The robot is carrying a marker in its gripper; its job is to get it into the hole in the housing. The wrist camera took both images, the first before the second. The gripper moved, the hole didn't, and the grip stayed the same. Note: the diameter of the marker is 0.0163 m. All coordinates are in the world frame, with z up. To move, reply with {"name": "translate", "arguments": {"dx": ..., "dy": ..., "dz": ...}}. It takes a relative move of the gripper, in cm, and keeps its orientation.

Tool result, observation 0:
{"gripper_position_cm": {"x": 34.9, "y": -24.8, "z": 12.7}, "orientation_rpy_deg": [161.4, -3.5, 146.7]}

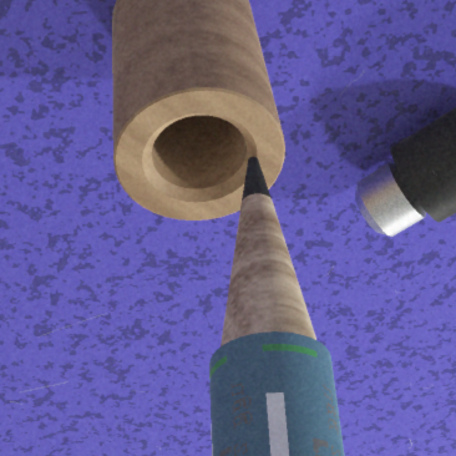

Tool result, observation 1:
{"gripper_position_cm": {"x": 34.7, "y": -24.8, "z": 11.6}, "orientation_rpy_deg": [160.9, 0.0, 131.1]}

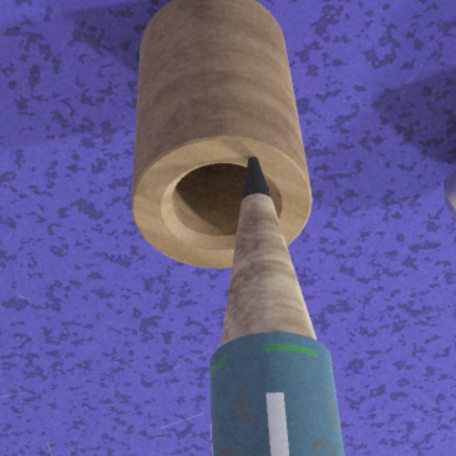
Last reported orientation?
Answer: [160.9, 0.0, 131.1]
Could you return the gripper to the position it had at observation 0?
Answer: {"name": "translate", "arguments": {"dx": 0.2, "dy": 0.0, "dz": 1.1}}
